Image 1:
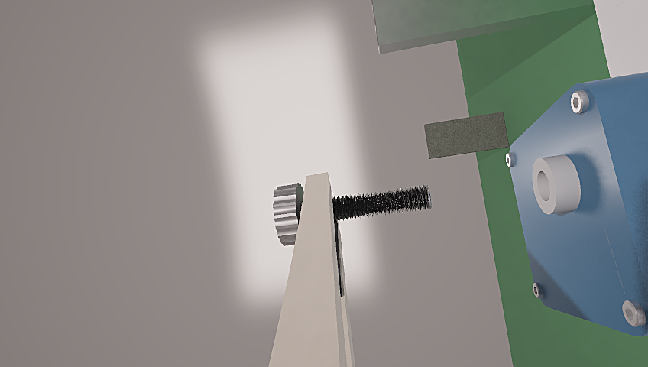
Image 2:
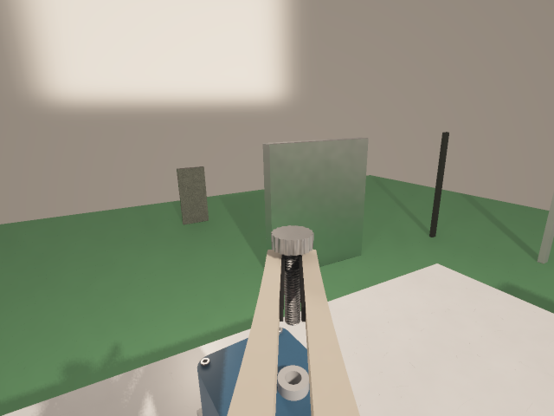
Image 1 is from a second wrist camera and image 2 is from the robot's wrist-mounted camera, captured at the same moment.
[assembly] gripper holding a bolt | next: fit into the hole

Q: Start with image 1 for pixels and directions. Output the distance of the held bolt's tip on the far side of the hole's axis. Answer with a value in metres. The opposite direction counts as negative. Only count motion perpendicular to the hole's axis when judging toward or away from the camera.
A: 0.0029

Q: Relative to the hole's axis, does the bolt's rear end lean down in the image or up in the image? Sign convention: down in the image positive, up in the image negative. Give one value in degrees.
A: 0

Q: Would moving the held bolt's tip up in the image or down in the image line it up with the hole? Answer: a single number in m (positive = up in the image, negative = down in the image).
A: -0.0014

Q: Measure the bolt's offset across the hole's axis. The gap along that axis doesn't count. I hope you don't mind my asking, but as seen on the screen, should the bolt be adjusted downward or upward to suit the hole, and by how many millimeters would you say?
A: Downward, 1.4 mm
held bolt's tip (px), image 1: (429, 196)
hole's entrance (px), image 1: (543, 186)
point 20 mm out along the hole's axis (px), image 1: (470, 195)
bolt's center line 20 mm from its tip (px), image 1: (363, 205)
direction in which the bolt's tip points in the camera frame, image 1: [0.98, -0.14, -0.15]
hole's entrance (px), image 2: (293, 377)
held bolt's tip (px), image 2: (292, 320)
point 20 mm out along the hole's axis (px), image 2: (292, 344)
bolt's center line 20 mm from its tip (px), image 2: (292, 284)
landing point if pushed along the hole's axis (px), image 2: (292, 372)
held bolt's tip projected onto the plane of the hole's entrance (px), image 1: (538, 181)

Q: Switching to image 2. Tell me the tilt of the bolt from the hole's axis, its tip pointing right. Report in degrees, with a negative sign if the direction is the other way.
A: 0
